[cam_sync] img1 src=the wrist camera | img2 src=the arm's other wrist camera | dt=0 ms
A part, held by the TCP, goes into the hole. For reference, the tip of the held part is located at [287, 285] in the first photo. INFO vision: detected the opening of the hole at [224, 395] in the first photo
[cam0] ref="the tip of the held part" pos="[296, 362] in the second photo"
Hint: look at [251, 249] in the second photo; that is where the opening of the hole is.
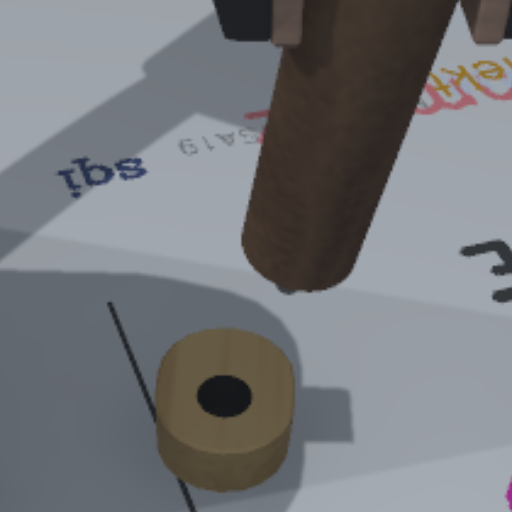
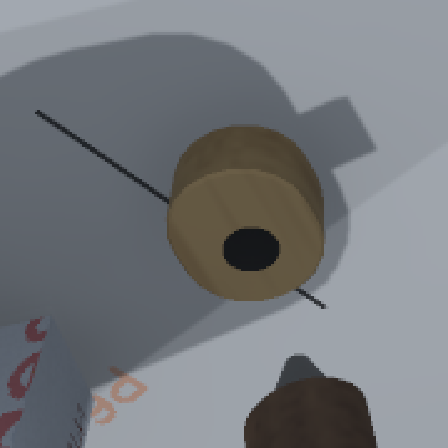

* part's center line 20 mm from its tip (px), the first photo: [326, 157]
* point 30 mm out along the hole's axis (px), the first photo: [232, 221]
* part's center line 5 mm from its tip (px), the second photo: [303, 403]
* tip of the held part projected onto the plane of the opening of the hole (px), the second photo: [296, 229]
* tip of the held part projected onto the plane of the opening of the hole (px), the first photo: [274, 396]
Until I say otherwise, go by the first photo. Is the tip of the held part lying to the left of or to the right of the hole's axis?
right
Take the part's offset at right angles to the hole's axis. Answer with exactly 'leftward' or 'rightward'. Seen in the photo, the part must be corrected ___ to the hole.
leftward
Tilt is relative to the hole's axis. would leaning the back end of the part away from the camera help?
yes
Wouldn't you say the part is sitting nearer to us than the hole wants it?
No
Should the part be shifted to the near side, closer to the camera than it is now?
Yes
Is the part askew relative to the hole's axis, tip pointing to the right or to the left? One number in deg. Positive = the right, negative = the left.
-7
